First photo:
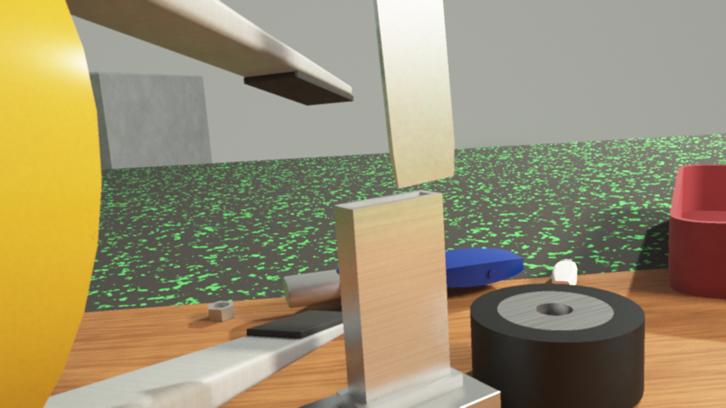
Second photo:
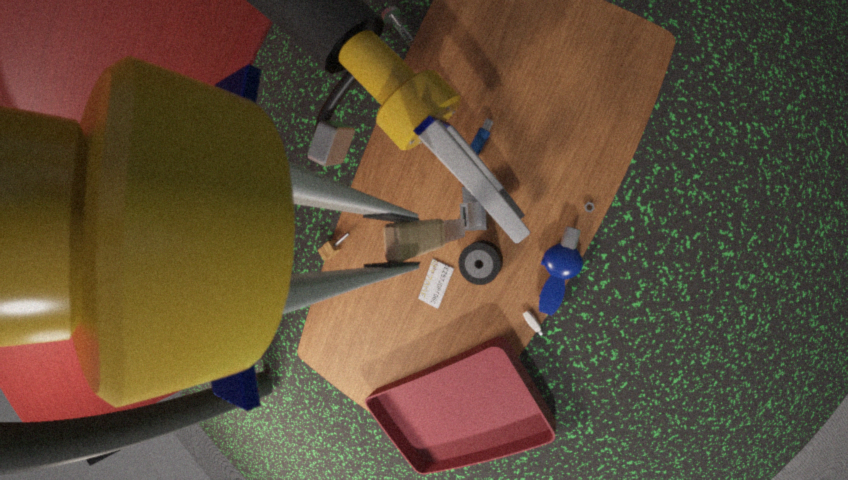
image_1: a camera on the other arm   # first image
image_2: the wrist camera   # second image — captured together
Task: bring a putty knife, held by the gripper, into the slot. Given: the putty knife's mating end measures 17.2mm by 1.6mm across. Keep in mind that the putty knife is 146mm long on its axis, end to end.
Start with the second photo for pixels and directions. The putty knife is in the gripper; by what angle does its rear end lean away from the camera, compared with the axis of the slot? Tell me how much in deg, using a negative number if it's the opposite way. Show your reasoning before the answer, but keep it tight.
Tip at (464, 227)
50 mm back along its center line: (447, 231)
If it were straight, that would be at (447, 234)
The difference has a component of 1.5 px toward the camera
At about 1.21 px/mm, that's 1.5 / 1.21 = 1.2 mm
Its rear end leans asin(1.2 / 50) = 1° that way, so its tip points away from the camera
Answer: -1
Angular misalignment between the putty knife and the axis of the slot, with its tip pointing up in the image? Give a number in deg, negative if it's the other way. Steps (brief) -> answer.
Tip at (464, 227)
50 mm back along its center line: (447, 231)
If it were straight, that would be at (447, 234)
The difference has a component of 2.7 px up in the image
At about 1.29 px/mm, that's 2.7 / 1.29 = 2.1 mm
Its rear end leans asin(2.1 / 50) = 2° that way, so its tip points down in the image
Answer: -2
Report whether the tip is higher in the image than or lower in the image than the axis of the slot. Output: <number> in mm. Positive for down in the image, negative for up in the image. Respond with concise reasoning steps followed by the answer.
Tip at (464, 227), slot at (464, 216)
Gap along the axis ≈ 2.4 mm
Pushed straight in, it lands at (465, 227)
Its miss has a component of 10.7 px down in the image
Scale that way ≈ 1.08 px/mm
Offset = 10.7 / 1.08 = 9.9 mm
Answer: 9.9
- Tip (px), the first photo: (426, 181)
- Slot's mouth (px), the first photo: (389, 199)
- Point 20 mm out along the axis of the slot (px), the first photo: (383, 106)
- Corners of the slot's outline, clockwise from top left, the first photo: (350, 204), (418, 192), (425, 193), (357, 206)
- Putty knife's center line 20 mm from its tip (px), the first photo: (417, 92)
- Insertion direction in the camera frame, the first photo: [0.07, 0.98, 0.18]
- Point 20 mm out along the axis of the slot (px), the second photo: (458, 217)
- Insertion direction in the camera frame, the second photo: [0.38, -0.14, 0.91]
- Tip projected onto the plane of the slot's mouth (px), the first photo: (426, 192)
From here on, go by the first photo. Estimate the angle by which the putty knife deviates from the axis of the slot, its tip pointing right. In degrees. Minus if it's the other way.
3
